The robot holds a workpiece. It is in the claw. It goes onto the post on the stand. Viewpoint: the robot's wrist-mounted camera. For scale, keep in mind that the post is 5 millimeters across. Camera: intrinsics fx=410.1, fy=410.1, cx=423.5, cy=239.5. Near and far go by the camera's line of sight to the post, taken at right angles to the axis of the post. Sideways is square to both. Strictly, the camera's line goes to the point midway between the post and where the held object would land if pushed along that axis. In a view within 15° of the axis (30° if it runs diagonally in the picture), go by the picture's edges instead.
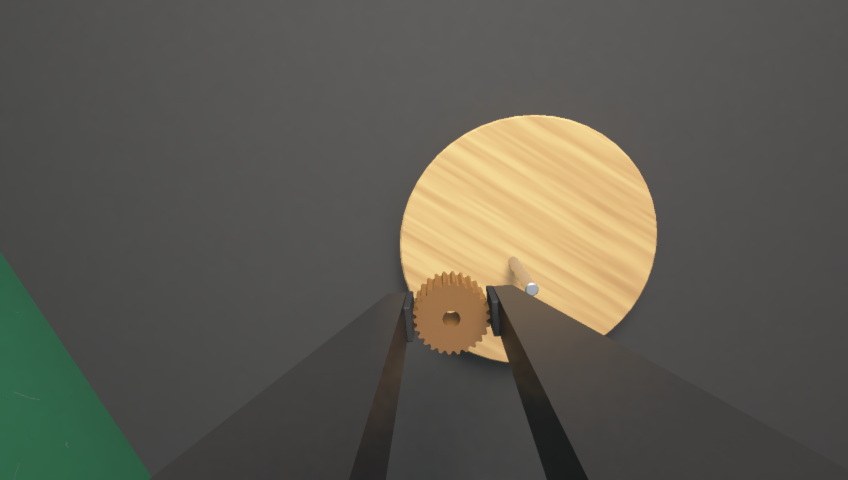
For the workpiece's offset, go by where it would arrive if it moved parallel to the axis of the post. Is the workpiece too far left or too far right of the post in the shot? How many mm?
Left, 29.1 mm
